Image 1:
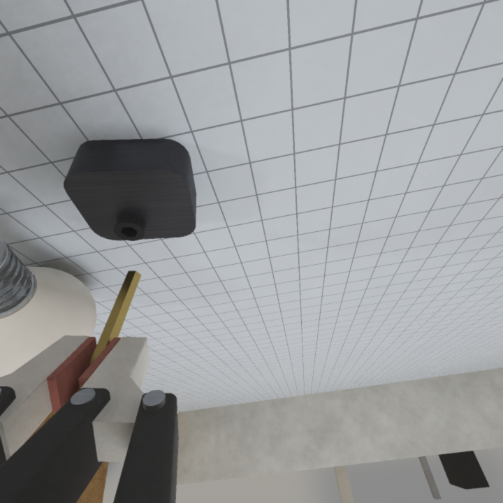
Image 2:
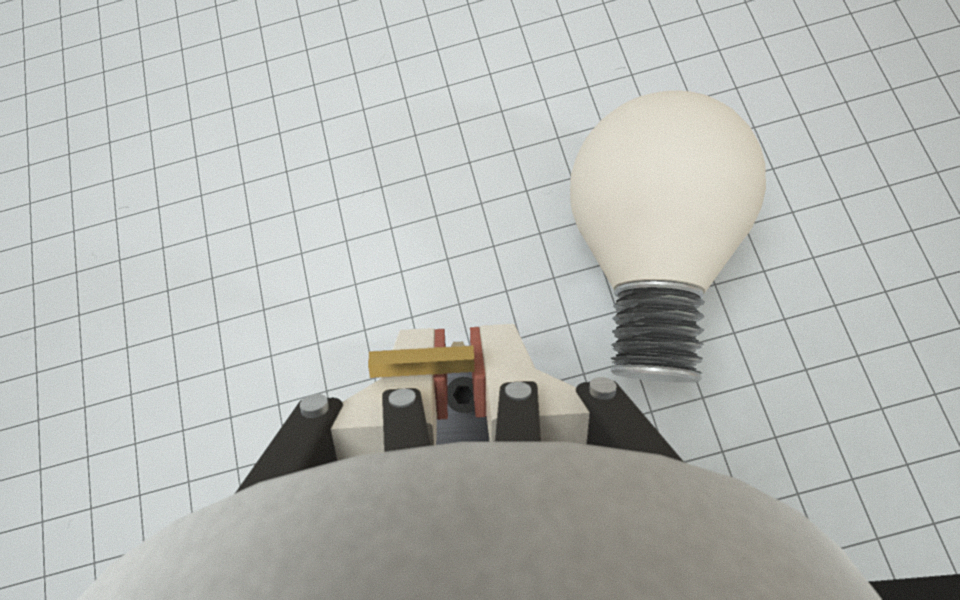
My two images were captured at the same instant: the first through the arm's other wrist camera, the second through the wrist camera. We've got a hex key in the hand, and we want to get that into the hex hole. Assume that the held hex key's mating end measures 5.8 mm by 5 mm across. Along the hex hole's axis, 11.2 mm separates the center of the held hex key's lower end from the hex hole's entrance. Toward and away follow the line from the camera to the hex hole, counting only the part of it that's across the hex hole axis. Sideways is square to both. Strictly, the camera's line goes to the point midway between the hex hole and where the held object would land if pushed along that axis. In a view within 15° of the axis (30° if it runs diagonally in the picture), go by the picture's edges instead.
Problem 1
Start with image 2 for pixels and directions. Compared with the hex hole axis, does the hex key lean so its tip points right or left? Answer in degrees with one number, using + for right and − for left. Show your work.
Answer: Tip at (458, 350)
50 mm back along its center line: (458, 359)
If it were straight, that would be at (427, 320)
The difference has a component of 31.3 px right
At about 5.13 px/mm, that's 31.3 / 5.13 = 6.1 mm
Its tail end leans asin(6.1 / 50) = 7° that way, so its tip points left
Answer: -7

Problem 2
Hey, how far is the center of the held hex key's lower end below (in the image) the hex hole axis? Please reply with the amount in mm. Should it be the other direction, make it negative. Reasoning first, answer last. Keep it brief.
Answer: Tip at (458, 350), hex hole at (463, 394)
Gap along the axis ≈ 11.2 mm
Pushed straight in, it lands at (462, 354)
Its miss has a component of 40.5 px up in the image
Scale that way ≈ 3.26 px/mm
Offset = 40.5 / 3.26 = 12.4 mm
Answer: -12.4

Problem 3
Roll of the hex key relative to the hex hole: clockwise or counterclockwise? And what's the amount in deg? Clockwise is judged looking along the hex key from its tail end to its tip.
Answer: 0°

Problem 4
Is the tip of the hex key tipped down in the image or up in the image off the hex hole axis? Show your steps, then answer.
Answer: Tip at (458, 350)
50 mm back along its center line: (458, 359)
If it were straight, that would be at (427, 320)
The difference has a component of 39.0 px down in the image
At about 5.16 px/mm, that's 39.0 / 5.16 = 7.6 mm
Its tail end leans asin(7.6 / 50) = 9° that way, so its tip points up in the image
Answer: Up

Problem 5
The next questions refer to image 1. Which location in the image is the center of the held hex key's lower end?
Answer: (134, 274)

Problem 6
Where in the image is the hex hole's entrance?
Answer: (129, 232)

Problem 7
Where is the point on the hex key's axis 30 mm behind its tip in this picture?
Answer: (105, 347)

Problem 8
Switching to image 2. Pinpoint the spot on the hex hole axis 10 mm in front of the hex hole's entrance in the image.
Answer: (459, 393)

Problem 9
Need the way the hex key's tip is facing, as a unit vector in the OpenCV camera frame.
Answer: [-0.05, 0.08, 1.00]

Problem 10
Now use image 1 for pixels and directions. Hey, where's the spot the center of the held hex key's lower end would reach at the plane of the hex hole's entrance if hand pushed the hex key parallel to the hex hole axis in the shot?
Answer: (138, 251)

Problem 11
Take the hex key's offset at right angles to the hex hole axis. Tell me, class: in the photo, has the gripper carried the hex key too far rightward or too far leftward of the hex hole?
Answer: It has carried it too far rightward.

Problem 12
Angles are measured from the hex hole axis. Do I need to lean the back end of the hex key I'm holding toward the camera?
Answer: No.
